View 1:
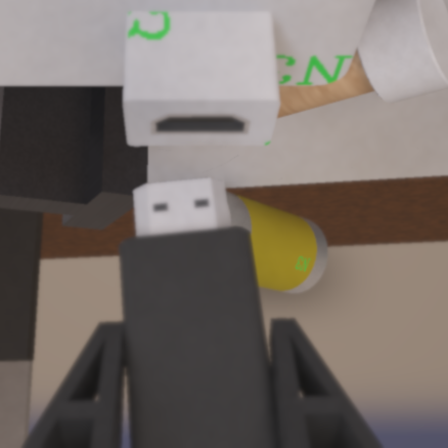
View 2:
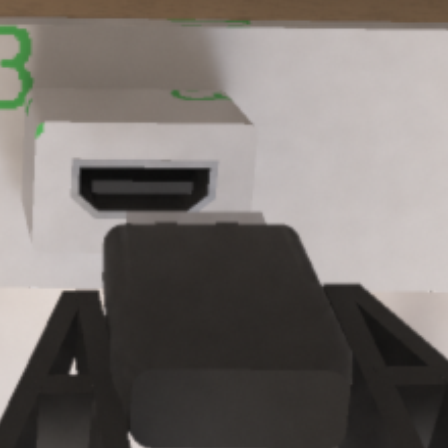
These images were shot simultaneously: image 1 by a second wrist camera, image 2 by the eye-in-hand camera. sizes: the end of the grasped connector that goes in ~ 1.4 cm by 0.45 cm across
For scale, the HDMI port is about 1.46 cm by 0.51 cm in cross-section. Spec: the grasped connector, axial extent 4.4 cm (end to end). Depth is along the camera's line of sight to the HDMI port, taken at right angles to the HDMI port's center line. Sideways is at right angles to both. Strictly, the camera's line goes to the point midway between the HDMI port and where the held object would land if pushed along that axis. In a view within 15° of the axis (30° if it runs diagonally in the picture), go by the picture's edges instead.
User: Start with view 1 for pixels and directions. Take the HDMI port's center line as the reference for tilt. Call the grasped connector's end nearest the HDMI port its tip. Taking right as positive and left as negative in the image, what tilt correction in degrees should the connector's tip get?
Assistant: 5.1°

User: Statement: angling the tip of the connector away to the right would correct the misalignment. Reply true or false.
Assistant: true

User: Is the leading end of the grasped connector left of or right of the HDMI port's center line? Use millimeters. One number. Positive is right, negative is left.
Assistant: -4

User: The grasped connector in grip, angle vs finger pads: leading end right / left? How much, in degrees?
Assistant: 4.9° left

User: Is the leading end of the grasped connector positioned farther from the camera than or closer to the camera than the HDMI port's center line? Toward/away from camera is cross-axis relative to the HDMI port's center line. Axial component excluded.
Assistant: closer

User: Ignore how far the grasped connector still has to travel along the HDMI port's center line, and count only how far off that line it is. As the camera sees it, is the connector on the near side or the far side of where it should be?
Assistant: the near side

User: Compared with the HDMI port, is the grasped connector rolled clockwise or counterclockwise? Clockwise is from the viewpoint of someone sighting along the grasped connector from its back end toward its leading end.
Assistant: counterclockwise

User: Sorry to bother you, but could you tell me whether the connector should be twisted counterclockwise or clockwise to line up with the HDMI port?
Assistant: Clockwise
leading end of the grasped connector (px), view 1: (178,185)
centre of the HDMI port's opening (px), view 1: (200,124)
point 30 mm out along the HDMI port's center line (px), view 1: (204,305)
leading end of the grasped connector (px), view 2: (192,231)
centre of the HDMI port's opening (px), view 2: (143,189)
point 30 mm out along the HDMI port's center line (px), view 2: (188,279)
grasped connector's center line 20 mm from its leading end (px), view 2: (210,299)
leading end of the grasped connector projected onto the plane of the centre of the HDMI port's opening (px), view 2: (175,200)
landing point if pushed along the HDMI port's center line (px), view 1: (178,120)
